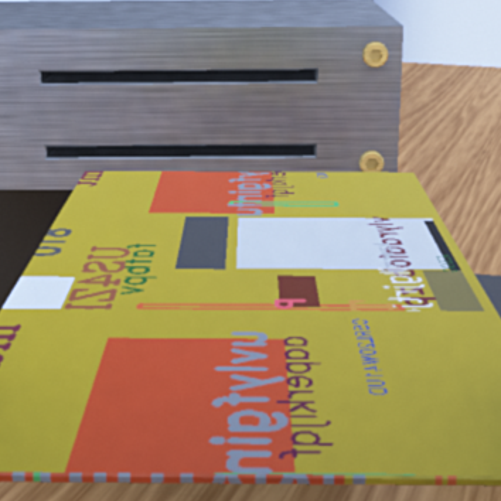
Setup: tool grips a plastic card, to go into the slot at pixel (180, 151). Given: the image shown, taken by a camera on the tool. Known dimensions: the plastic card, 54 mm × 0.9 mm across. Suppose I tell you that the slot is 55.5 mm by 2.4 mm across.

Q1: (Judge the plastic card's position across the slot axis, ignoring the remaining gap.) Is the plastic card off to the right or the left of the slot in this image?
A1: The right
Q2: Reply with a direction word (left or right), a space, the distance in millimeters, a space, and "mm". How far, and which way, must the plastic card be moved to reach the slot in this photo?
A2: left 14.0 mm
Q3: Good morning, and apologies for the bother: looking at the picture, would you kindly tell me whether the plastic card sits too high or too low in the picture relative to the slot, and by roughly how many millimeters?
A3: Too high, by 6.4 mm
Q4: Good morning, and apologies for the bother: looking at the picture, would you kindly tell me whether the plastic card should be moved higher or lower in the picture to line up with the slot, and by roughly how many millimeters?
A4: Lower, by 6.4 mm
